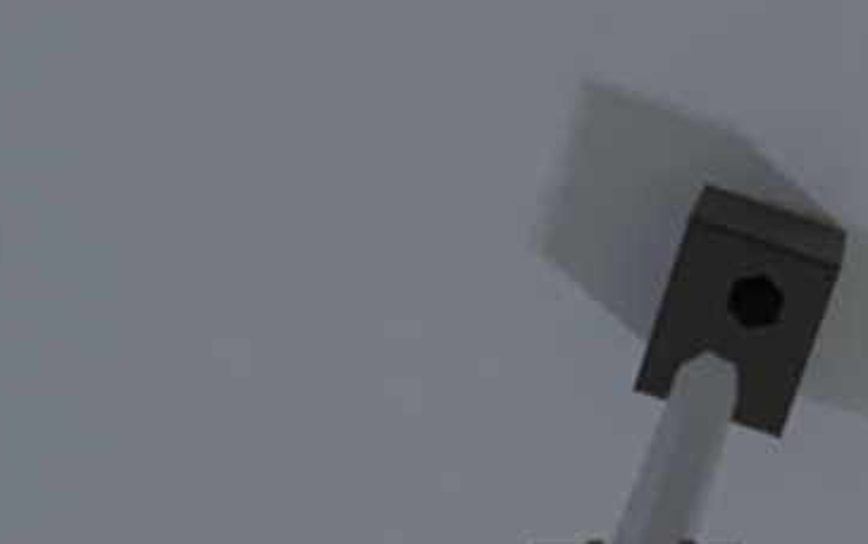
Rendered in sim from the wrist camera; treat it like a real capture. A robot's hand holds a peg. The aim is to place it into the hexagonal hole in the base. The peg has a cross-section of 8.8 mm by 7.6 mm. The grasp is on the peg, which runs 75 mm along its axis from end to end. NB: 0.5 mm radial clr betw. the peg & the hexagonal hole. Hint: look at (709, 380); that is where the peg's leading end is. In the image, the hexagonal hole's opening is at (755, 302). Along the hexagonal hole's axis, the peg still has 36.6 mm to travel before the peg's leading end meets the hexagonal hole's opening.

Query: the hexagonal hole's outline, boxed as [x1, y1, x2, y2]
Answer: [726, 274, 785, 329]
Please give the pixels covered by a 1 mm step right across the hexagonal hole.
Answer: 6.2
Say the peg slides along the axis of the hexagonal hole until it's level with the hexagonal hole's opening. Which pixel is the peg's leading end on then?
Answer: (738, 297)
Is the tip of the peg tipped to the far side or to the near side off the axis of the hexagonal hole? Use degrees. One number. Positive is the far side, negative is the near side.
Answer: 0
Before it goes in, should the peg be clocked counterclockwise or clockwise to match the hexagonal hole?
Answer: clockwise
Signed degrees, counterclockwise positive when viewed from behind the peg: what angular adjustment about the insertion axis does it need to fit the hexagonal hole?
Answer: -20
